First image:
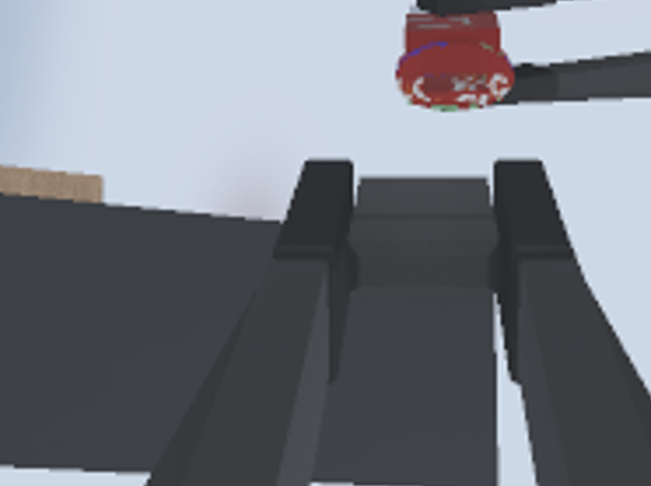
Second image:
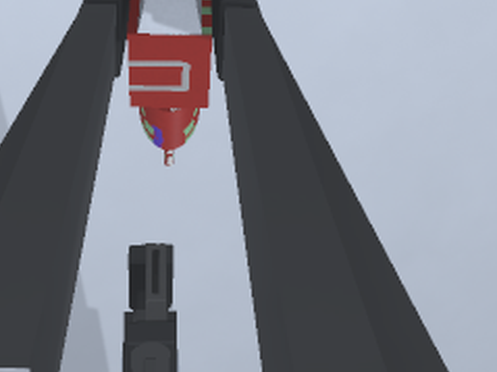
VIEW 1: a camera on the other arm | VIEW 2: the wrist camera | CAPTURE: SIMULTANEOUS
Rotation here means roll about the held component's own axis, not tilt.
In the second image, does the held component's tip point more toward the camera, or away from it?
Away
